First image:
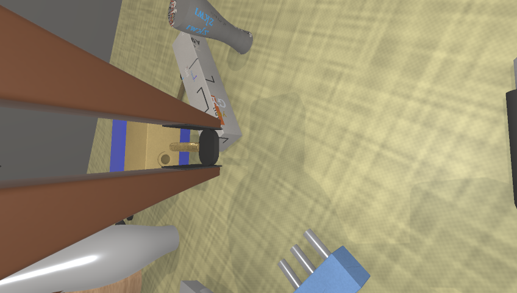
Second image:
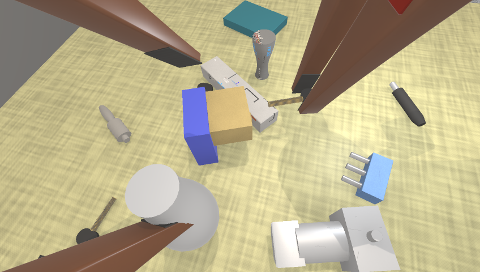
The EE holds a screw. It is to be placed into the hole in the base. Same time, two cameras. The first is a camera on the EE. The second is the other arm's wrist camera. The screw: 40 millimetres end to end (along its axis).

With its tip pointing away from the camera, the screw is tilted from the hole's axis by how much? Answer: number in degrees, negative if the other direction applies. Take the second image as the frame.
1
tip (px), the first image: (173, 146)
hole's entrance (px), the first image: (166, 159)
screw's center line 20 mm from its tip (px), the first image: (192, 147)
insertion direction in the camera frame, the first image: [-0.77, 0.00, 0.64]
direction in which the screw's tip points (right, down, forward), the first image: [-0.75, 0.00, 0.66]
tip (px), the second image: (268, 104)
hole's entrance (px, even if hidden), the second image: (251, 118)
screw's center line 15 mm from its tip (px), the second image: (286, 101)
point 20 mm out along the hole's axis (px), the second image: (275, 114)
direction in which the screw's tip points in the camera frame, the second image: [-0.99, 0.16, -0.02]
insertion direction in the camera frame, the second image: [-0.99, 0.16, -0.04]
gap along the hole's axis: 15.6 mm
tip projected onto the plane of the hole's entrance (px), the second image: (249, 107)
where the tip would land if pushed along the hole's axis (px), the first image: (159, 146)
